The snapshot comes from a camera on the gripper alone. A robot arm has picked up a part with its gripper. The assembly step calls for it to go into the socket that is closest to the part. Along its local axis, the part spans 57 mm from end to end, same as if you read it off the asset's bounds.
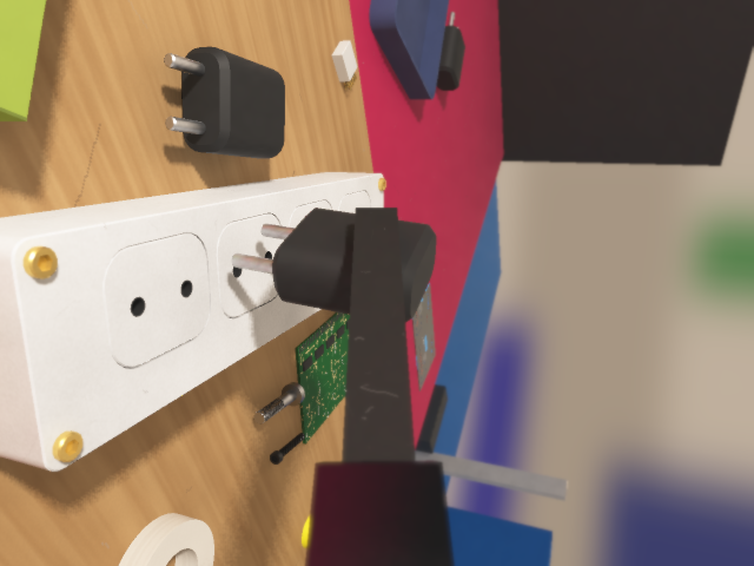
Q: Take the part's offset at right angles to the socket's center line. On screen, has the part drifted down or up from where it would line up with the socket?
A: Up
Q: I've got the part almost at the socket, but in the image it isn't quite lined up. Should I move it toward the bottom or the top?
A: bottom
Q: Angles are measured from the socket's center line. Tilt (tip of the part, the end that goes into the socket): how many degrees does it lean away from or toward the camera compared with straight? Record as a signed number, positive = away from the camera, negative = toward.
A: -5°
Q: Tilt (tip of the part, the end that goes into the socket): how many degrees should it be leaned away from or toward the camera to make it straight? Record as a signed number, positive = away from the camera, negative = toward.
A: 5°
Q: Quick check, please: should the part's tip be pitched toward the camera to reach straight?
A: No
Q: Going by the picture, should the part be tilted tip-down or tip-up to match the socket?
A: tip-down
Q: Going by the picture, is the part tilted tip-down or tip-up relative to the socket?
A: tip-up
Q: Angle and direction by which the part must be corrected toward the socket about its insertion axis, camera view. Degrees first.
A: 20° clockwise
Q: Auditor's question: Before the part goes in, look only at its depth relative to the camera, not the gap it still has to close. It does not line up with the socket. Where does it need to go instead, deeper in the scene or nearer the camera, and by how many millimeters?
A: Deeper in the scene, 13.4 mm
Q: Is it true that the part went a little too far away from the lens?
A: No
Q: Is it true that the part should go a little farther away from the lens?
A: Yes
